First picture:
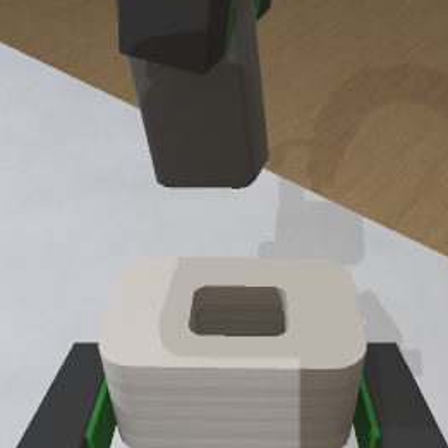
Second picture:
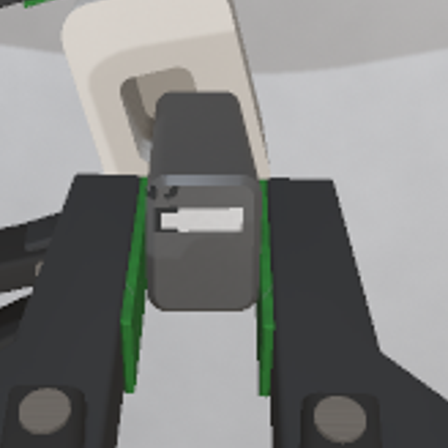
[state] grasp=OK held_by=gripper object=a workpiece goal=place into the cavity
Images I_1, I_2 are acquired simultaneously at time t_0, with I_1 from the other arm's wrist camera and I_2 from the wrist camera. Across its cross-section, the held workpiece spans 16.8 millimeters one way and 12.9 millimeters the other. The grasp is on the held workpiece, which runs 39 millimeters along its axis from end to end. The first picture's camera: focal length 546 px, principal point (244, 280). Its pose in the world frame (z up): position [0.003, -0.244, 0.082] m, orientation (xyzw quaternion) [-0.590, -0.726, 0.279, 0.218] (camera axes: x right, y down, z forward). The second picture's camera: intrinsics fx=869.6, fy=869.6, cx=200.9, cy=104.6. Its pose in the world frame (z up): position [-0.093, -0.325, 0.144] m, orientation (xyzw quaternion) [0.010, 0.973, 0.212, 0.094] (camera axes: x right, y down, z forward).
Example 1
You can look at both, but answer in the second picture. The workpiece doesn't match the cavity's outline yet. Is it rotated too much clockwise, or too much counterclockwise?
It's rotated too much clockwise.
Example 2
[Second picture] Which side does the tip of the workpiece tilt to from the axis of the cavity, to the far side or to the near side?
far side
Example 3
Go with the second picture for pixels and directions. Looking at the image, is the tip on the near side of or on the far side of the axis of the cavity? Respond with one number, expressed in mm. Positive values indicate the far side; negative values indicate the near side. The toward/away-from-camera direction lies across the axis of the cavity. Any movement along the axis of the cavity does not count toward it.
-6.1
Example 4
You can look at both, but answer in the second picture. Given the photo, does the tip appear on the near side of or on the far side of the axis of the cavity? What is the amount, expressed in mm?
6.1 mm to the near side
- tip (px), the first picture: (214, 173)
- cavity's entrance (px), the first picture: (239, 309)
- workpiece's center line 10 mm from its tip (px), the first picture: (204, 113)
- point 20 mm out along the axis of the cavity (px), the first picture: (237, 214)
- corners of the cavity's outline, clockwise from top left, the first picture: (194, 285), (286, 286), (289, 336), (186, 335)
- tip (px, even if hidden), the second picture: (197, 142)
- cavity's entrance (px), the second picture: (165, 116)
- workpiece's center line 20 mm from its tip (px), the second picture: (200, 188)
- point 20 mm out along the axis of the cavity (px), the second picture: (159, 165)
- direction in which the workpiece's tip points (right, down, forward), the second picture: [-0.02, -0.26, 0.96]
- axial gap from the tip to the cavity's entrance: 23.5 mm
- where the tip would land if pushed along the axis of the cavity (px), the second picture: (198, 87)
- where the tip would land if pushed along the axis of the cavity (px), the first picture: (219, 284)
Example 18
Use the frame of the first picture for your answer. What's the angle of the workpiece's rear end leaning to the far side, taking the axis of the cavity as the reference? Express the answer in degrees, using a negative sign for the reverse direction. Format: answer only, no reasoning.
4
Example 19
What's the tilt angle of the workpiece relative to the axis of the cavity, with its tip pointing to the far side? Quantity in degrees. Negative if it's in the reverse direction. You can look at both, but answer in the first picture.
-4
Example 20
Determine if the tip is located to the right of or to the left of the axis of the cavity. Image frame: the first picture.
left
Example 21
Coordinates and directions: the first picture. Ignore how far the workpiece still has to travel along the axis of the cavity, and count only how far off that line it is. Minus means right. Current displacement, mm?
3.6 mm
